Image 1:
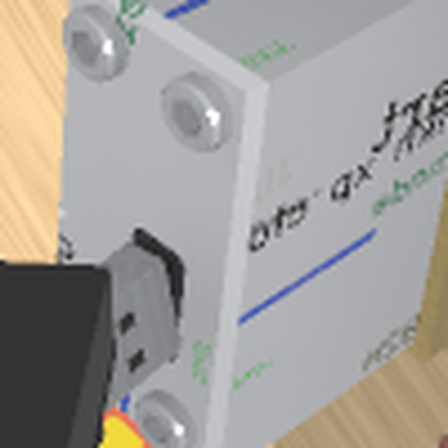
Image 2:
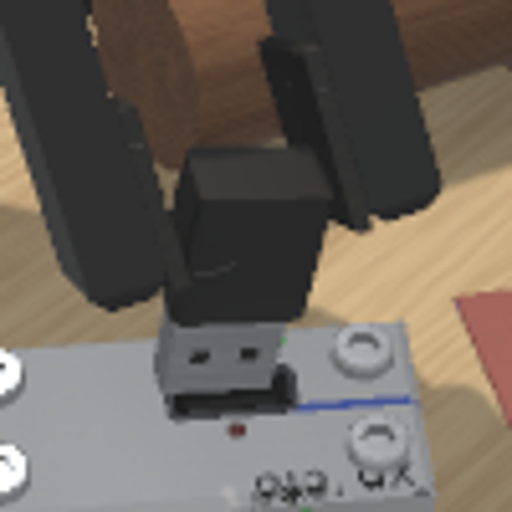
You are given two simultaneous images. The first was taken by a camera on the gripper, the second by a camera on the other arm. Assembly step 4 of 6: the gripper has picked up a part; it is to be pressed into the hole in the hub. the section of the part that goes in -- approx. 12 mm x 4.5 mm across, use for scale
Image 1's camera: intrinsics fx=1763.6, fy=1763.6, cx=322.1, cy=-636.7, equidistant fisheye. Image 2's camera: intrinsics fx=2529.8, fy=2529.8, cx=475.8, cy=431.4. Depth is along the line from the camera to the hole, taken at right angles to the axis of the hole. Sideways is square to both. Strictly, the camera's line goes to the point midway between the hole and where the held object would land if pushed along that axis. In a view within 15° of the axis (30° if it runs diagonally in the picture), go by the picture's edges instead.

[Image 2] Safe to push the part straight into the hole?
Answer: No. Tilt the part's rear end 10 degrees left and 4 degrees to the near side, pivoting on its tip. Turn it 7 degrees clockwise, as seen from its rear end. Move the part 2.1 mm right and 1.2 mm to the near side. Then slide it straight in.
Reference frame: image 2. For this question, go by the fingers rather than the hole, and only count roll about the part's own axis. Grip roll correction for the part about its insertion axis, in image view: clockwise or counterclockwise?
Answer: counterclockwise
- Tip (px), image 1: (156, 294)
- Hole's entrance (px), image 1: (155, 296)
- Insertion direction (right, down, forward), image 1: [0.66, -0.10, 0.75]
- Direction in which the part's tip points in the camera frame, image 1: [0.62, -0.28, 0.73]
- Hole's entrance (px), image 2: (231, 392)
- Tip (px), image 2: (211, 376)
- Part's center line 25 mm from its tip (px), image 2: (251, 206)
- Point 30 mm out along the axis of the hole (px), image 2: (231, 201)
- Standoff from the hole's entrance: 1.2 mm
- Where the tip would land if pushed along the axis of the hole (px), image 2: (211, 384)
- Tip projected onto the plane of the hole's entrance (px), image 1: (166, 288)
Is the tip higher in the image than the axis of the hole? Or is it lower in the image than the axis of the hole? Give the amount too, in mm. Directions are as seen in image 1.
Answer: 0.0 mm
